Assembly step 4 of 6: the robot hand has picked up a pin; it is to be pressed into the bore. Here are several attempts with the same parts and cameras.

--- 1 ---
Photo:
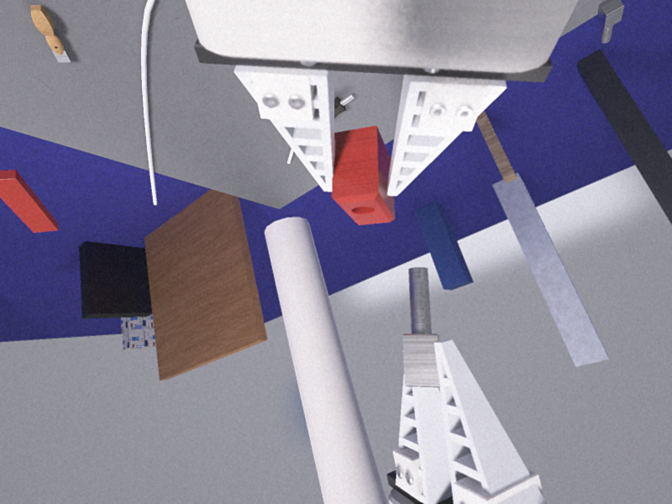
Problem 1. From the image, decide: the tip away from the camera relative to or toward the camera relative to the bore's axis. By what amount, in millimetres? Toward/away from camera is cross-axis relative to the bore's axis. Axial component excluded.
Away, 14.1 mm
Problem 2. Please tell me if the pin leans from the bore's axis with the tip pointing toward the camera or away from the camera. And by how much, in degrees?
0.0°
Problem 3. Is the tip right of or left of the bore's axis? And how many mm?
Right, 23.3 mm
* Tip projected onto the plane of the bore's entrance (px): (415, 218)
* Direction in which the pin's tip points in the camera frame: [0.00, -0.97, 0.25]

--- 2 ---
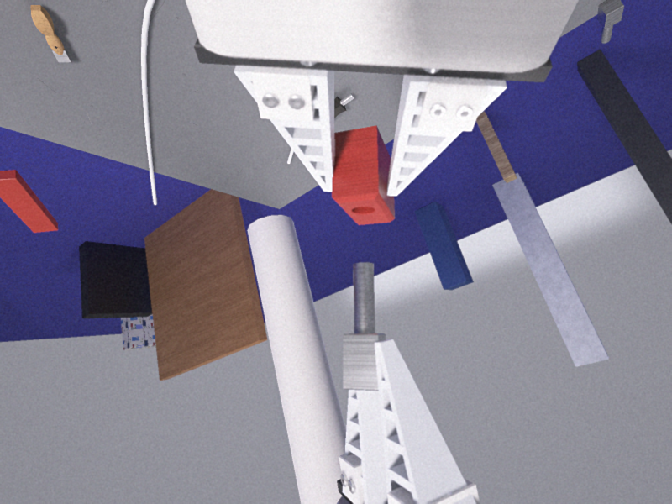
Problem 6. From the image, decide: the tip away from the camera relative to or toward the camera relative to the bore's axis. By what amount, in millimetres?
Away, 0.6 mm
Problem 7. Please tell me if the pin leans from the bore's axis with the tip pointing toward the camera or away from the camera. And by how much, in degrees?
Toward, 1.2°
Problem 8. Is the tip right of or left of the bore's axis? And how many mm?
Left, 0.4 mm
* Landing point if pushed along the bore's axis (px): (362, 211)
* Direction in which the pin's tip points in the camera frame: [-0.01, -0.97, 0.23]

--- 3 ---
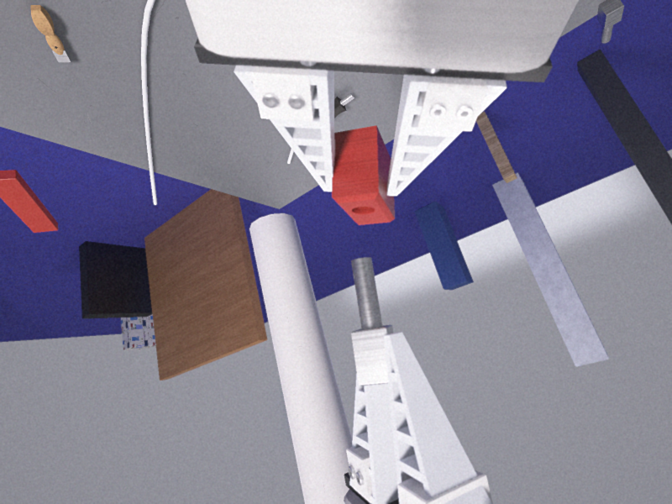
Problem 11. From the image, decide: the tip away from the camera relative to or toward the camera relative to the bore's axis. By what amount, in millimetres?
Toward, 0.6 mm
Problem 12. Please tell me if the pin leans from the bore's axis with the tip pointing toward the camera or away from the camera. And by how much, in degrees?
Toward, 4.1°
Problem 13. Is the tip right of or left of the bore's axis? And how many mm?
Left, 1.2 mm
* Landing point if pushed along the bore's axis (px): (360, 210)
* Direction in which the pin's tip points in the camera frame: [-0.15, -0.97, 0.19]

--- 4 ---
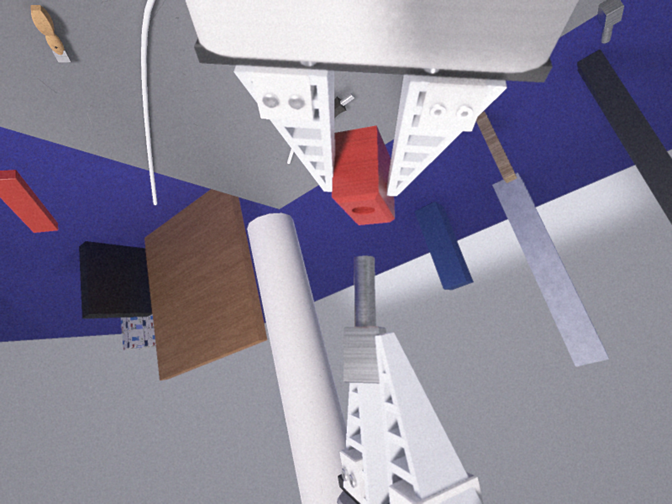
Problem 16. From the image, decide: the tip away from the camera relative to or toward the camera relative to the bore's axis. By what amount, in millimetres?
0.0 mm
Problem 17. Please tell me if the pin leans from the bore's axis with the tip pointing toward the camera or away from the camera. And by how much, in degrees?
0.0°
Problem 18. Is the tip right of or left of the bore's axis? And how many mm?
0.0 mm
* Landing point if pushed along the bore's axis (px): (363, 210)
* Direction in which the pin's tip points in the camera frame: [0.00, -0.97, 0.25]

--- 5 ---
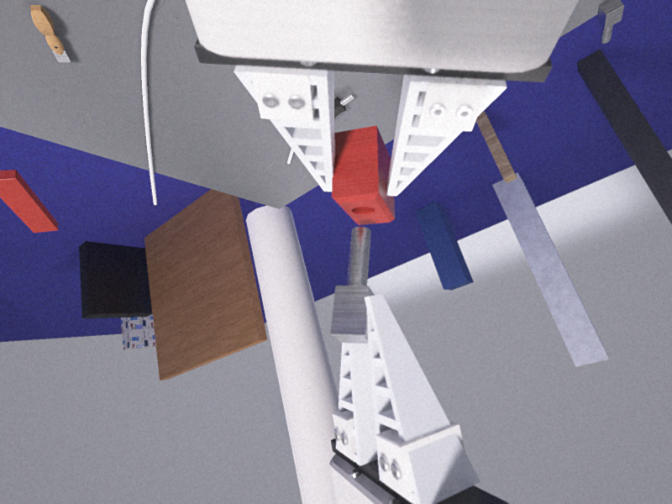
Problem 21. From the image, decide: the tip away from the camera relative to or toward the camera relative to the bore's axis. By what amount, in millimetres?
Away, 9.4 mm
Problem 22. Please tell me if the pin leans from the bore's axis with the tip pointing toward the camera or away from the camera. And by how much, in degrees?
Away, 11.2°
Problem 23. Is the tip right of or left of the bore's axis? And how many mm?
Left, 1.0 mm
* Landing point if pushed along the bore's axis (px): (361, 217)
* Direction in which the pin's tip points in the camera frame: [0.09, -0.90, 0.43]

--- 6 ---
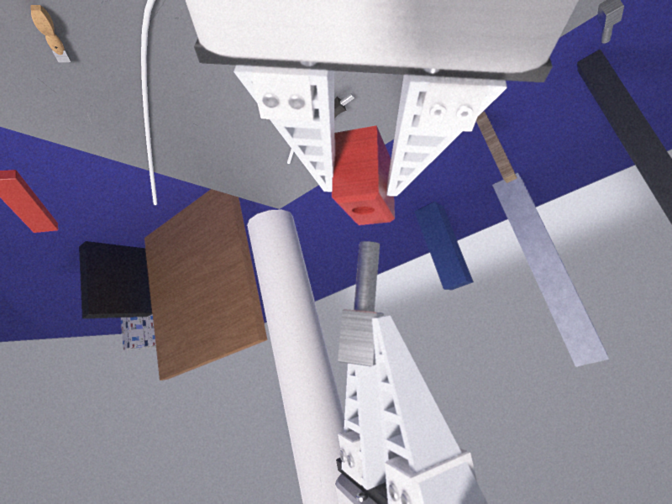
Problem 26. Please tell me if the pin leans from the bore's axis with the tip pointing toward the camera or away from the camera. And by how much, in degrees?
Toward, 3.9°
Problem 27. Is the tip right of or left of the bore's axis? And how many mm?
Right, 2.4 mm
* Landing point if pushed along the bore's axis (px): (368, 210)
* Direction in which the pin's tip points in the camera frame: [0.09, -0.98, 0.18]

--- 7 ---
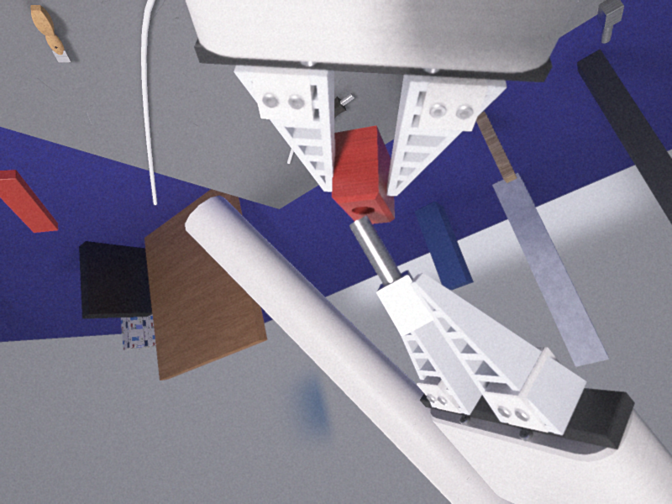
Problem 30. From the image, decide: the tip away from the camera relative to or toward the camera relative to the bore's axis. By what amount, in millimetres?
Toward, 6.6 mm
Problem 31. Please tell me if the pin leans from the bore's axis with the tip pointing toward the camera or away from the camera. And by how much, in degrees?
Toward, 14.4°
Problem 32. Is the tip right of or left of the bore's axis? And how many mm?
Left, 2.3 mm
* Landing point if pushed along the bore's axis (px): (358, 205)
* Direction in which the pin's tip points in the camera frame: [-0.50, -0.87, 0.02]

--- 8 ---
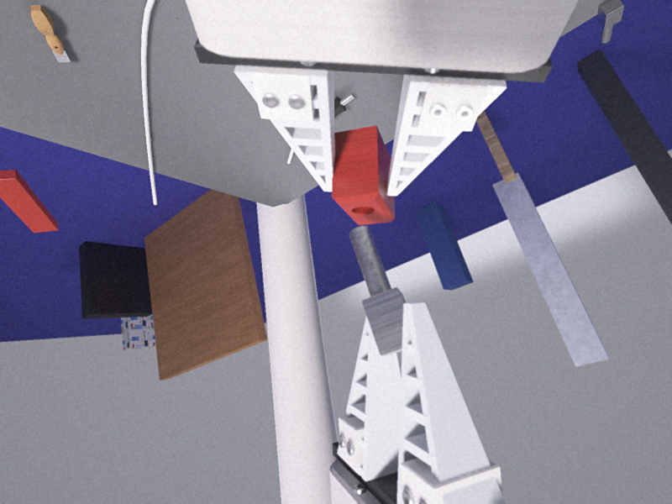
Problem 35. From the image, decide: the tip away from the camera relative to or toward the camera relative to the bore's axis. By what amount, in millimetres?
Toward, 8.4 mm
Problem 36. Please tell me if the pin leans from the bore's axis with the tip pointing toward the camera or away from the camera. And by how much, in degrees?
Away, 6.8°
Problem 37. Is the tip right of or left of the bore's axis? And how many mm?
Left, 2.0 mm
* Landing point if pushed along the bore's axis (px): (358, 204)
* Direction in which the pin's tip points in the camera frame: [-0.30, -0.88, 0.36]
